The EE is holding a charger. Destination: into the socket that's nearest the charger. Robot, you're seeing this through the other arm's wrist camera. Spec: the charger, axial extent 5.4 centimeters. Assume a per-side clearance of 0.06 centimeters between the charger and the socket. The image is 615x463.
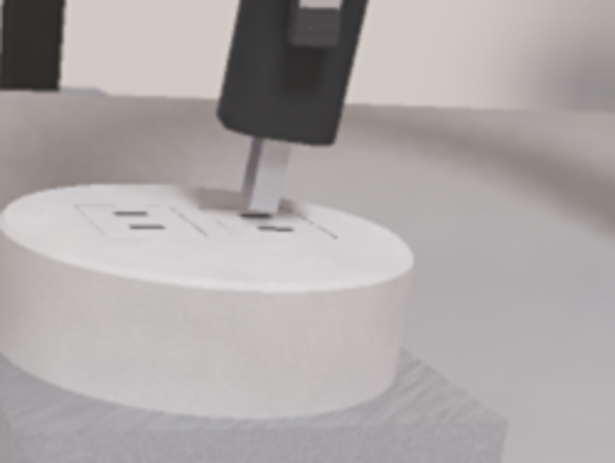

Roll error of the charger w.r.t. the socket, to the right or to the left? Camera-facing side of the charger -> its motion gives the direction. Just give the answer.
left
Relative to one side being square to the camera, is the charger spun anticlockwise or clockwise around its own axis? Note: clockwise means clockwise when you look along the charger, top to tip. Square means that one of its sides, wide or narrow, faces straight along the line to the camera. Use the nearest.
anticlockwise
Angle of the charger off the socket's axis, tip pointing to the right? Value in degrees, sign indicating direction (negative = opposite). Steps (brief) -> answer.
Tip at (257, 203)
30 mm back along its center line: (285, 76)
If it were straight, that would be at (273, 73)
The difference has a component of 12.8 px to the right
At about 4.47 px/mm, that's 12.8 / 4.47 = 2.9 mm
Its top leans asin(2.9 / 30) = 6° that way, so its tip points to the left
=> -6
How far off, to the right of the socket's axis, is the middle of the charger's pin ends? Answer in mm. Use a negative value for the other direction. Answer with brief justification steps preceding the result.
Tip at (257, 203), socket at (265, 222)
Gap along the axis ≈ 3.5 mm
Pushed straight in, it lands at (256, 218)
Its miss has a component of 9.4 px to the left
Scale that way ≈ 4.33 px/mm
Offset = 9.4 / 4.33 = 2.2 mm
=> -2.2
